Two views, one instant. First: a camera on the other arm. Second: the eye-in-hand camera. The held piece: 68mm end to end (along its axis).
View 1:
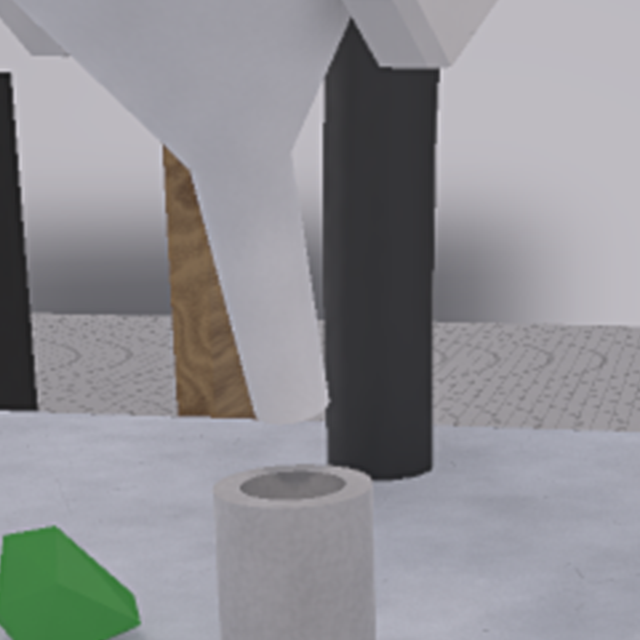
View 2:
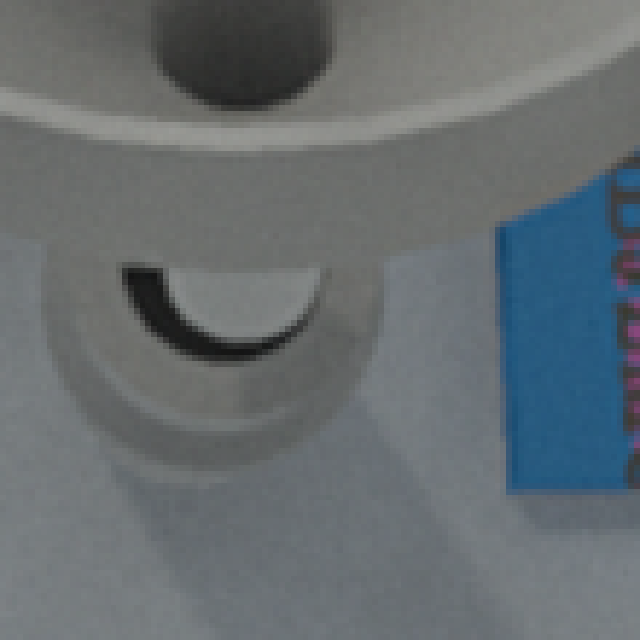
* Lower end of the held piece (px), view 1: x=291, y=405
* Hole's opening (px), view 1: x=293, y=485
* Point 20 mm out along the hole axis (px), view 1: x=286, y=314
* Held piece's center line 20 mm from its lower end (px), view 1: x=258, y=245
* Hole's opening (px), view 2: x=224, y=254
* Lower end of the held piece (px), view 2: x=243, y=264
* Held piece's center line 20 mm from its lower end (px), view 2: x=243, y=110
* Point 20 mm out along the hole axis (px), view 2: x=236, y=220
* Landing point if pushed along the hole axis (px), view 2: x=237, y=278
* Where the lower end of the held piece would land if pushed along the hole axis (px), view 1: x=294, y=481

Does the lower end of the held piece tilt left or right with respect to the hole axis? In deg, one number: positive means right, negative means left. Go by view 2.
2

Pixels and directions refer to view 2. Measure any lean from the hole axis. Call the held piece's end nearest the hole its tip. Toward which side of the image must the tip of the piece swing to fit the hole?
Left

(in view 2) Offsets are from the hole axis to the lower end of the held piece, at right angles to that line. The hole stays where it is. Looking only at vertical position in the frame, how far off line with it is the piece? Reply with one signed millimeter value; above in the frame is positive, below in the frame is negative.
-1.3 mm

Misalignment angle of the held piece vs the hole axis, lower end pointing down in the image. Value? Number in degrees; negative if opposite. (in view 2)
17

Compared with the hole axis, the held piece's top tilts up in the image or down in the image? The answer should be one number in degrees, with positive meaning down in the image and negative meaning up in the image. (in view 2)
-17

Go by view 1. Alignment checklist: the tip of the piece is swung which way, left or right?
right
